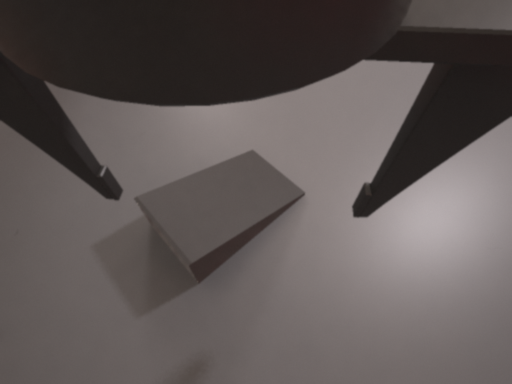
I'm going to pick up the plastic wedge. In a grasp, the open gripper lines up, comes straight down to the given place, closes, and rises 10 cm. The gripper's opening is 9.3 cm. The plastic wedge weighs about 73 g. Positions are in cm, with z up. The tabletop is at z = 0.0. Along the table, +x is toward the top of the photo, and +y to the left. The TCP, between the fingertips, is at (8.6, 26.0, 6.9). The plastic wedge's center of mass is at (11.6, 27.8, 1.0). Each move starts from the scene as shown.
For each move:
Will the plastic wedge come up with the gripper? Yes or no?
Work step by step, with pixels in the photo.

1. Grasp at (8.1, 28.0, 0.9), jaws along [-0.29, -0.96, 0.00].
Open fingertips: (131, 245) and (285, 291)
Their height above the table: 0.9 cm
Way in: clear.
The fingers overlap it by 2.1 cm from their tips.
They meet a corner or a slope.
That's too steep for friction to hold.
Answer: No

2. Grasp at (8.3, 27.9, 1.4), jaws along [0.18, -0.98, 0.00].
Open fingertips: (118, 276) and (287, 246)
Their height above the table: 1.4 cm
Way in: clear.
The fingers overlap it by 1.6 cm from their tips.
They meet a corner or a slope.
That's too steep for friction to hold.
Answer: No
